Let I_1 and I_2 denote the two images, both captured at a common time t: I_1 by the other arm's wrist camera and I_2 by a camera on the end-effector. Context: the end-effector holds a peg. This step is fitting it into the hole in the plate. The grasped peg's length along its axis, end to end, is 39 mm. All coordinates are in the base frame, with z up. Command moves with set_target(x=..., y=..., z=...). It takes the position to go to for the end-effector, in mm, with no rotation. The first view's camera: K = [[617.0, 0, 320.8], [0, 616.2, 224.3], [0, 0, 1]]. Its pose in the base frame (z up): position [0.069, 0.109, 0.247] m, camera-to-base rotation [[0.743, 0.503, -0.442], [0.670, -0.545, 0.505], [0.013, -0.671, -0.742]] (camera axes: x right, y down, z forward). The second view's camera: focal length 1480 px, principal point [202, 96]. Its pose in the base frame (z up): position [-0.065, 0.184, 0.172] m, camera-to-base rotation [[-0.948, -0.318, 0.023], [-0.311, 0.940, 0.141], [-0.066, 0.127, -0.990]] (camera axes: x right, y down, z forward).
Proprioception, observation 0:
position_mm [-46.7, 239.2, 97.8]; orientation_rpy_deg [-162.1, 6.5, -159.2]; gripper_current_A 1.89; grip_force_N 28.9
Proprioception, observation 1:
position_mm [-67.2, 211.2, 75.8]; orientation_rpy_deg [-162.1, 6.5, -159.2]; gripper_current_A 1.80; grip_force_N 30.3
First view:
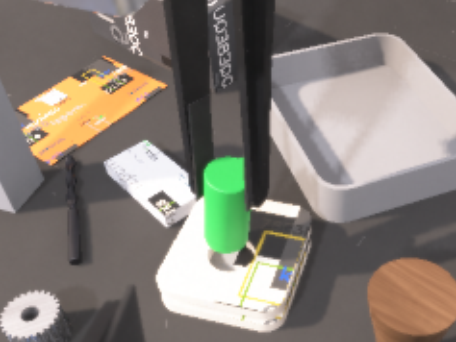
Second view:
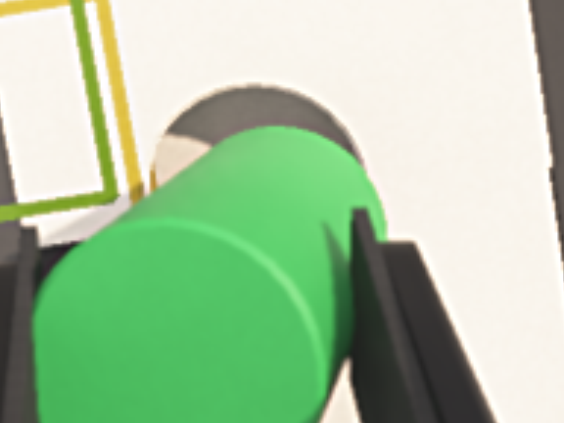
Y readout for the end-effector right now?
211.2 mm
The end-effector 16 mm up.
set_target(x=-67.2, y=211.2, z=91.8)
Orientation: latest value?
[-162.1, 6.5, -159.2]
